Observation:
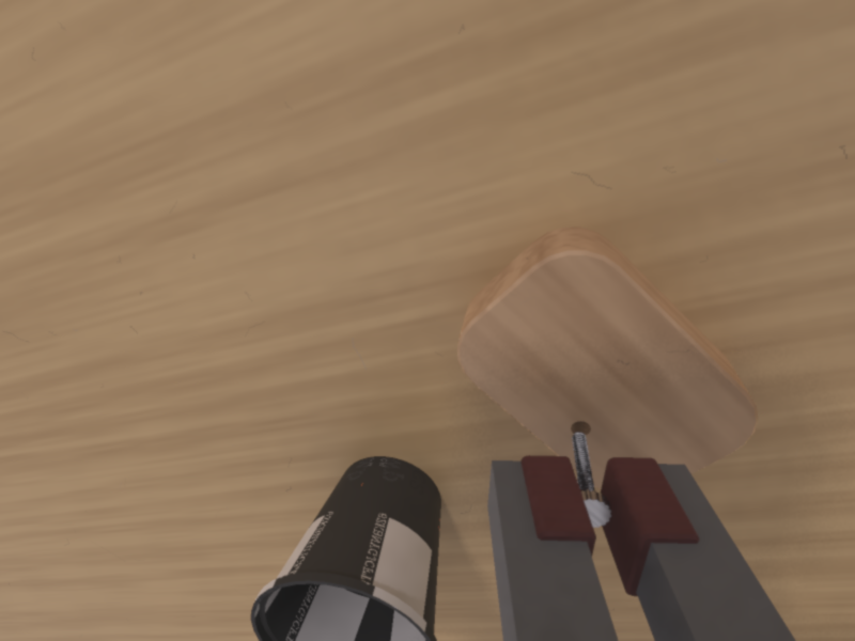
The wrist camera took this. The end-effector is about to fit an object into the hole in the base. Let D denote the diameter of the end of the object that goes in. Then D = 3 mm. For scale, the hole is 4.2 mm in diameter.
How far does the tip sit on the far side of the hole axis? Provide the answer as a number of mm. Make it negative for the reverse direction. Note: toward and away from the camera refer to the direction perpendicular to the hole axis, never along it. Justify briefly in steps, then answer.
Tip at (578, 437), hole at (580, 428)
Gap along the axis ≈ 0.2 mm
Pushed straight in, it lands at (578, 436)
Its miss has a component of 7.7 px farther from the camera
Scale that way ≈ 3.62 px/mm
Offset = 7.7 / 3.62 = 2.1 mm
Final answer: 2.1
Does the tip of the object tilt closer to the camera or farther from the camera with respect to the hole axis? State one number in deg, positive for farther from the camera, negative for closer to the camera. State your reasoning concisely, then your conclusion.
Tip at (578, 437)
20 mm back along its center line: (589, 509)
If it were straight, that would be at (586, 510)
The difference has a component of 1.4 px closer to the camera
At about 3.93 px/mm, that's 1.4 / 3.93 = 0.4 mm
Its tail end leans asin(0.4 / 20) = 1° that way, so its tip points farther from the camera
Final answer: 1
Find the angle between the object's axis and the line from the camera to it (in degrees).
40°
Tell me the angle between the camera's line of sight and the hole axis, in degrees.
40°
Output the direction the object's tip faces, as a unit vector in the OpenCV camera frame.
[0.16, -0.45, 0.88]
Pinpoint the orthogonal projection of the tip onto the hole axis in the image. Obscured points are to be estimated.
(580, 429)
